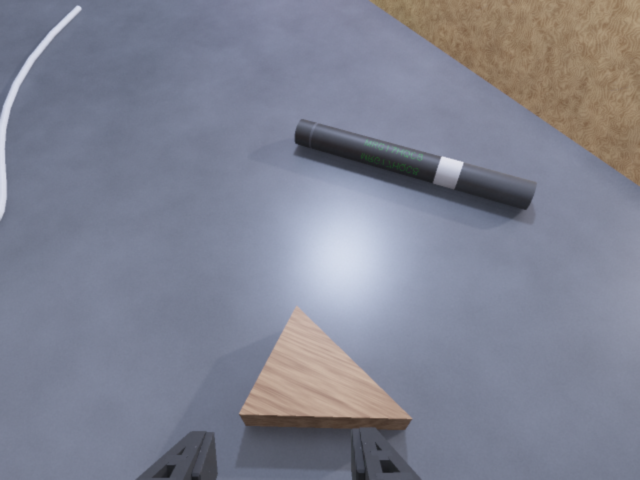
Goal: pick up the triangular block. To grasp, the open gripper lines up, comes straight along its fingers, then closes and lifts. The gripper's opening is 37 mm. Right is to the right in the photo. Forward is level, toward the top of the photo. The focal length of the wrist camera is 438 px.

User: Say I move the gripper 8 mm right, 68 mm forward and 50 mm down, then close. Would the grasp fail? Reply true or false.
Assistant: true
